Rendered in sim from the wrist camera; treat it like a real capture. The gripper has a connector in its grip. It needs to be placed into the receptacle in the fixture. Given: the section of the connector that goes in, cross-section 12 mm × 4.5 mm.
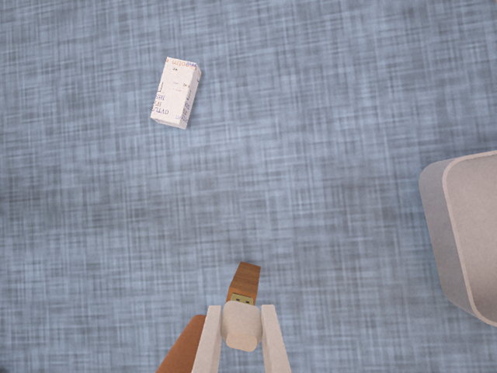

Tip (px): (241,299)
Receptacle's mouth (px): (241,298)
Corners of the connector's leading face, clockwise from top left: (232,292), (253,297), (250,305), (230,300)
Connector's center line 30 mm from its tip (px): (241,338)
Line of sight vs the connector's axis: 29°
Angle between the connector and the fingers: 0°
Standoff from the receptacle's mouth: 9.7 mm
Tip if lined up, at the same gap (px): (238,307)
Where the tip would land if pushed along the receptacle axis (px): (243,291)
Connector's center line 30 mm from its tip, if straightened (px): (232,333)
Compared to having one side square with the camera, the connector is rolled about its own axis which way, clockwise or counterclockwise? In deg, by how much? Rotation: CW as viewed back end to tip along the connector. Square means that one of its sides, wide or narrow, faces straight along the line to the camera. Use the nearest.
Clockwise, 15°
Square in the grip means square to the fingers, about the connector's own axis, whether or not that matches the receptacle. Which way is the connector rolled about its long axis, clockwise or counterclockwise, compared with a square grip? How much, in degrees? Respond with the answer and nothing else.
Clockwise, 15°
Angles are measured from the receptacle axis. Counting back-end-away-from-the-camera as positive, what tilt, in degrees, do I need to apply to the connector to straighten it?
-2 degrees
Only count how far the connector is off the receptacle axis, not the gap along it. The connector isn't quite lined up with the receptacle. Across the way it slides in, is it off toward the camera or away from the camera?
toward
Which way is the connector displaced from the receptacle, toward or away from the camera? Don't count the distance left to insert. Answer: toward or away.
toward
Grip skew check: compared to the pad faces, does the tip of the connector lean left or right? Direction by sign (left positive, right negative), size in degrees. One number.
0
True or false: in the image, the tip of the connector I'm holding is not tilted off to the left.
False
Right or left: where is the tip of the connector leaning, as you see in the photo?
left
